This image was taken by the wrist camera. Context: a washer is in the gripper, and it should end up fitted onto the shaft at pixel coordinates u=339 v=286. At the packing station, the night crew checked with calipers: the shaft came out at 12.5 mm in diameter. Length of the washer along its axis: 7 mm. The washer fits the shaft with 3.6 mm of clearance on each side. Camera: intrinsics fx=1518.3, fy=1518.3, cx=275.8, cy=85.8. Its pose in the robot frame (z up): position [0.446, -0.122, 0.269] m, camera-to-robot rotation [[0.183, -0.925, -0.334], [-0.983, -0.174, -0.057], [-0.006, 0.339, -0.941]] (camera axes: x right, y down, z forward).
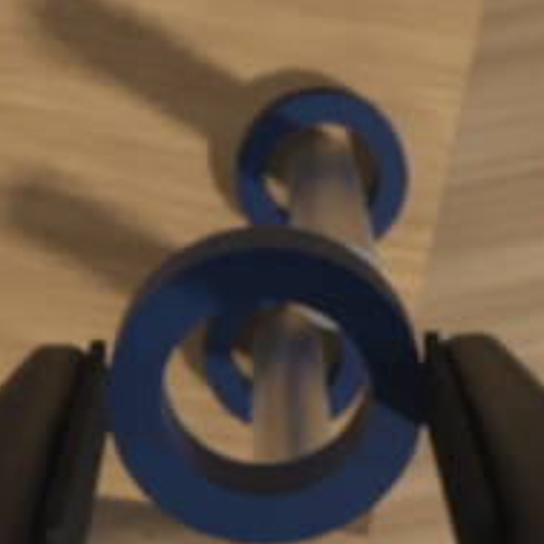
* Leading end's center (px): (265, 370)
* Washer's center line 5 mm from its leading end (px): (266, 392)
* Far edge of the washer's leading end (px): (280, 510)
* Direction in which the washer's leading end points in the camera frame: [-0.02, -0.22, 0.98]
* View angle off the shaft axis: 21 deg
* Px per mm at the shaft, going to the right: 7.2
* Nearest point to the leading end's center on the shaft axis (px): (374, 499)
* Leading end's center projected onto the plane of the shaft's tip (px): (260, 191)

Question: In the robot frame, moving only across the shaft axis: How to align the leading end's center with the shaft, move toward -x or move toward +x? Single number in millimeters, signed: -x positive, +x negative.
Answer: 11.6

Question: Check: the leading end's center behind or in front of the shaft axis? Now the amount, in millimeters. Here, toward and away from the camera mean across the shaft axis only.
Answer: In front, 15.0 mm

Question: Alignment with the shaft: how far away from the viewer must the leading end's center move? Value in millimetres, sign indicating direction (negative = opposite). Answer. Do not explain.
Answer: 15.0

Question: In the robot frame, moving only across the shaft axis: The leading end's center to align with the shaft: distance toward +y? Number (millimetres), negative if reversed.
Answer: -13.3

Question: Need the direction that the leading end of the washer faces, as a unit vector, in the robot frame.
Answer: [-0.12, 0.00, -0.99]

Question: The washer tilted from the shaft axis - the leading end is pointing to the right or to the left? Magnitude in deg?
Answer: 0 deg

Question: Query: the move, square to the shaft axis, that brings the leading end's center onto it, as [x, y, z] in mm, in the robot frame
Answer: [-11.6, -13.3, 1.5]

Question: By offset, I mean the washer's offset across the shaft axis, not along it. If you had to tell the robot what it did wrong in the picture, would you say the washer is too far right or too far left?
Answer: I'd say it's too far left.

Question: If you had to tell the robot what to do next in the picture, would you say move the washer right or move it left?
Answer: I'd say move it right.
